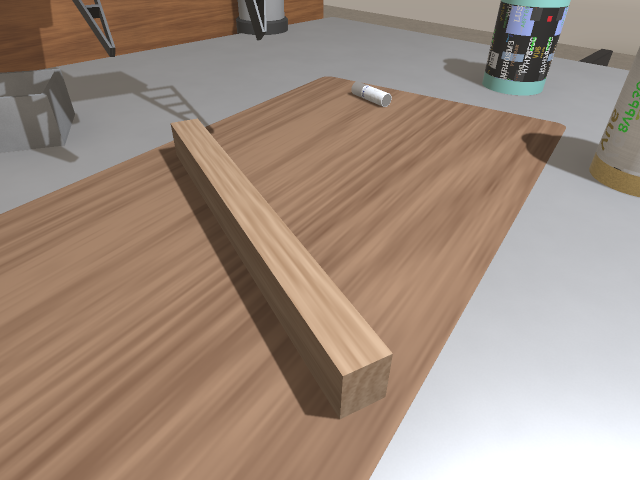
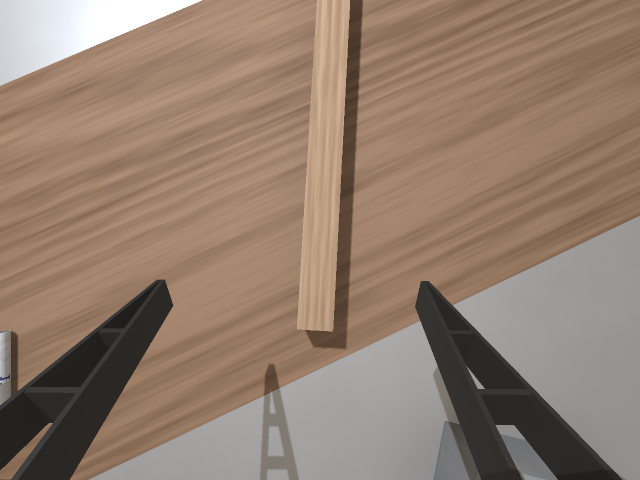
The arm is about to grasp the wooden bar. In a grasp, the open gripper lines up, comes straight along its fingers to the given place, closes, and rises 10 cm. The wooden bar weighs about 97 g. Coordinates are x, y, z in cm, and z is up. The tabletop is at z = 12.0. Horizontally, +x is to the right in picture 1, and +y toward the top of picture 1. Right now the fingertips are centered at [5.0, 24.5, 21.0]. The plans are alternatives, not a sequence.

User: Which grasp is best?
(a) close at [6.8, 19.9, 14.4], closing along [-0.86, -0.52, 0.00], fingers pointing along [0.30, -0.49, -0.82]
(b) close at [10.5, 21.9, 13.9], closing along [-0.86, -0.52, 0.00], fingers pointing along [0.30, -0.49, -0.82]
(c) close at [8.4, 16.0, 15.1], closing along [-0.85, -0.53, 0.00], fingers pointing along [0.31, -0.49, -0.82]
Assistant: (a)

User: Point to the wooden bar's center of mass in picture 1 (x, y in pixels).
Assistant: [244, 217]

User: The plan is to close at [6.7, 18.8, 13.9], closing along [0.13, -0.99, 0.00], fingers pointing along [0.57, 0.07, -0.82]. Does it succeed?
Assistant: No.

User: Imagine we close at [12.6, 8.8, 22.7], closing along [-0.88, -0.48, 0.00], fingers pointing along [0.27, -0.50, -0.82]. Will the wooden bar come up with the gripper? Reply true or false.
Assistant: false
